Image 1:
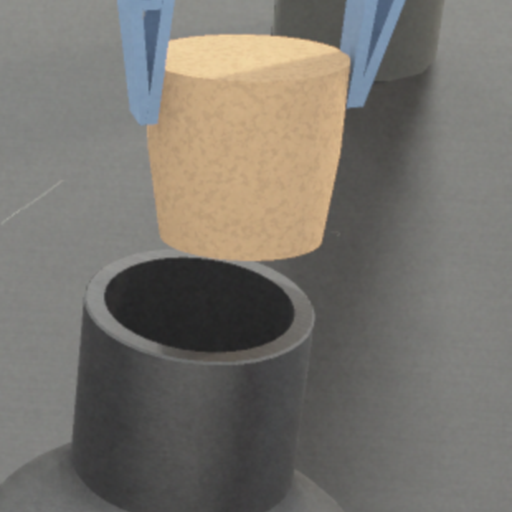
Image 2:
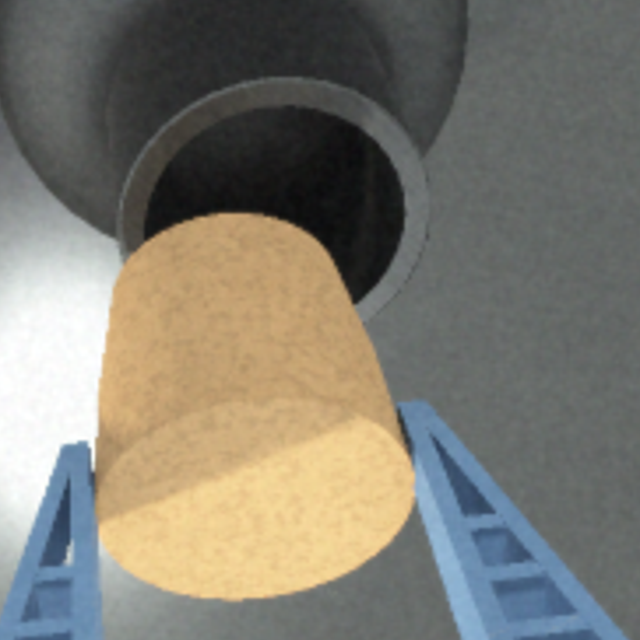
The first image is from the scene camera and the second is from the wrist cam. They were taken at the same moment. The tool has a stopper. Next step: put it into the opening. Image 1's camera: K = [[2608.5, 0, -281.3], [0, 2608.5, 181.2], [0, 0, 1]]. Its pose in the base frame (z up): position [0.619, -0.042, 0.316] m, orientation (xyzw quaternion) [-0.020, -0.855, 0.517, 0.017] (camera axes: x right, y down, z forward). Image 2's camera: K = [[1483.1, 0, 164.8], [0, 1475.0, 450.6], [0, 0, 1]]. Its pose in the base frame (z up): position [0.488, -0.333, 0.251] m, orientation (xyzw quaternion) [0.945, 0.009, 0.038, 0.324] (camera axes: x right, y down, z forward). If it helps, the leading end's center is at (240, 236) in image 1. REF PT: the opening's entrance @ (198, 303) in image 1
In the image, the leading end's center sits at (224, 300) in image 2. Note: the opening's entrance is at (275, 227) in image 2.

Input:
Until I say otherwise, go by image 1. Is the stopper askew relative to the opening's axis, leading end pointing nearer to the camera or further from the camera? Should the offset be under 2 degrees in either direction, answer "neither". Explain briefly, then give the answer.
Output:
If it were straight, the stopper would be seen about 62° from end-on
It's seen about 73° from end-on
Its rear end leans 73 - 62 = 11° further from the camera, so its leading end points nearer to the camera
Answer: nearer

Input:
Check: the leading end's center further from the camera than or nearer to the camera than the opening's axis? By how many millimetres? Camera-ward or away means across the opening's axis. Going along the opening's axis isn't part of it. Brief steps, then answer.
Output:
Image 1: leading end at (240, 236), opening at (198, 303)
Image 2: leading end at (224, 300), opening at (275, 227)
Let g be the gap along the axis, d the offset away from image 1's camera, and s the offset to the right in image 1
s ≈ 5.7 mm
In image 1 it looks 12.1 mm out along the axis: 0.87 g + 0.5 d = 12.1
In image 2 it looks -7.9 mm across the axis (right is positive): -0.54 d - 0.84 s = -7.9
Solving: g = 10.6 mm, d = 5.8 mm
Answer: further, 5.8 mm

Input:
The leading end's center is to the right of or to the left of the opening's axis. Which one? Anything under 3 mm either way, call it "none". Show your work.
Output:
Leading end at (240, 236), opening at (198, 303)
Gap along the axis ≈ 10.7 mm
Pushed straight in, it lands at (234, 290)
Its miss has a component of 33.5 px to the right
Scale that way ≈ 5.93 px/mm
Offset = 33.5 / 5.93 = 5.6 mm
Answer: right
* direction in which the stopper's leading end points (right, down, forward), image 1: [0.02, 0.96, 0.28]
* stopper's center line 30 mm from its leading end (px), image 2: (253, 497)
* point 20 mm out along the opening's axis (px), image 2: (297, 314)
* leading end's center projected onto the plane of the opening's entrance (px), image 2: (216, 255)
